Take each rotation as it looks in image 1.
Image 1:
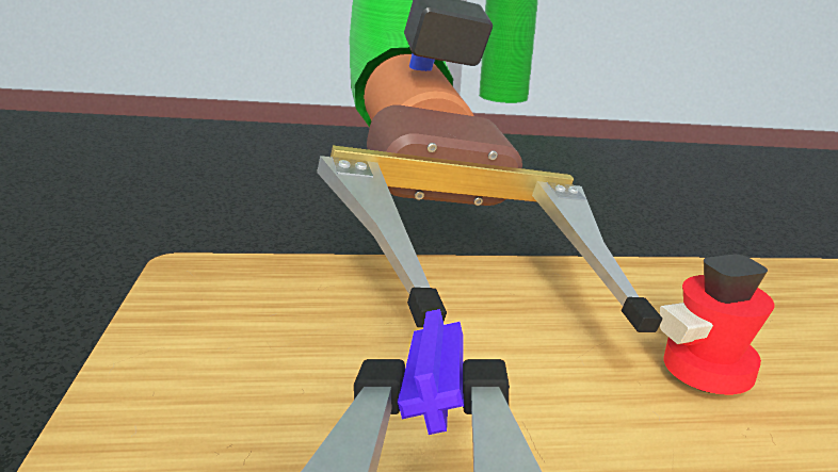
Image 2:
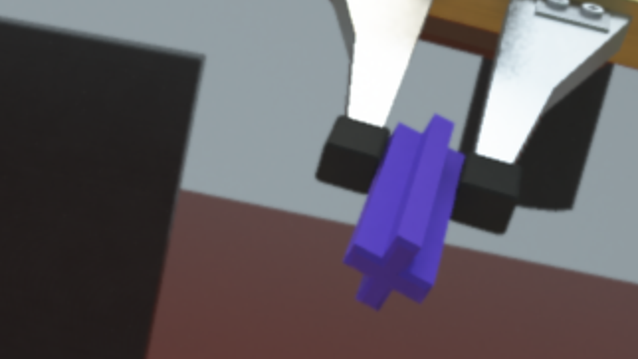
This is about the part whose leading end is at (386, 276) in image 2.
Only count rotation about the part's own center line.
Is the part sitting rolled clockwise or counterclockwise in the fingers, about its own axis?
counterclockwise
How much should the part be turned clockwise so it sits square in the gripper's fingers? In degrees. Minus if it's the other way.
12
